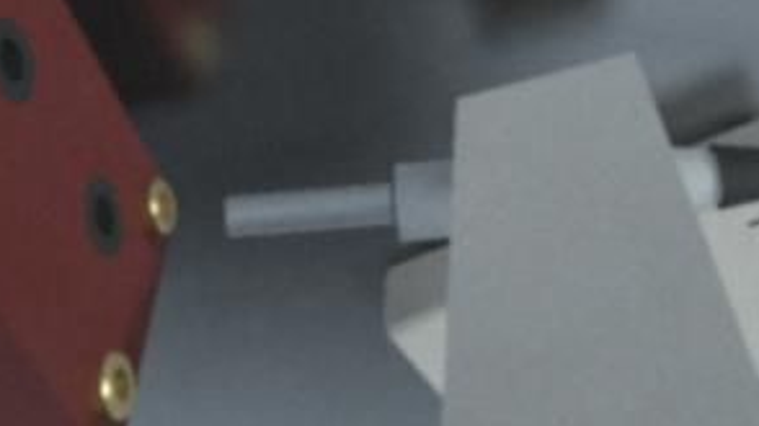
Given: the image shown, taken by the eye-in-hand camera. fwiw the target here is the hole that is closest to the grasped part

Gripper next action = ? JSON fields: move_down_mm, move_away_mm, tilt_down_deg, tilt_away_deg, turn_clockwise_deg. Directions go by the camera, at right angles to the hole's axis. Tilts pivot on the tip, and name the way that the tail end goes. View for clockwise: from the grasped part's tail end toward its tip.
{"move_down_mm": -2.7, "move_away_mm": -3.2, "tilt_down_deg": -8, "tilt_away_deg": -6, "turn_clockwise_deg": 0}
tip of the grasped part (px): [224, 216]
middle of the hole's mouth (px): [104, 215]
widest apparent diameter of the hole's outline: 43 px
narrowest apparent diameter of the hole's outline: 19 px
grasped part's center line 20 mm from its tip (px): [418, 201]
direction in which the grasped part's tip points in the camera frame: [-0.99, 0.10, 0.08]
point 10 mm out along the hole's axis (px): [195, 195]
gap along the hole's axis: 11.4 mm
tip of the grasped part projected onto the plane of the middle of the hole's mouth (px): [122, 239]
